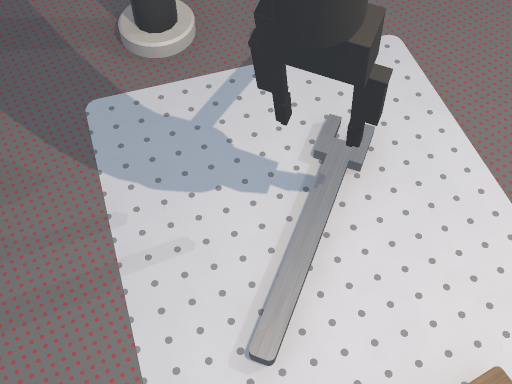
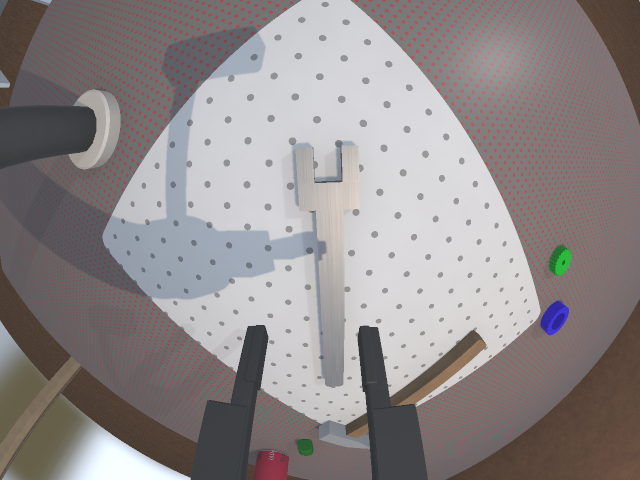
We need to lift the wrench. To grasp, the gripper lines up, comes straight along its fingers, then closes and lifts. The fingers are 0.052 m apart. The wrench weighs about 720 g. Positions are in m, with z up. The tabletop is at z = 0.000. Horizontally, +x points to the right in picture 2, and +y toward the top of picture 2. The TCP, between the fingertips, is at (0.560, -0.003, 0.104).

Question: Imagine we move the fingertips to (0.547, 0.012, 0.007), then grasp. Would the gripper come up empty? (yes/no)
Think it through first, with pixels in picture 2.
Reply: Open fingertips: (272, 247) and (330, 247)
Their height above the table: 0.007 m
Way in: a finger hits the wrench at (331, 258).
Answer: yes
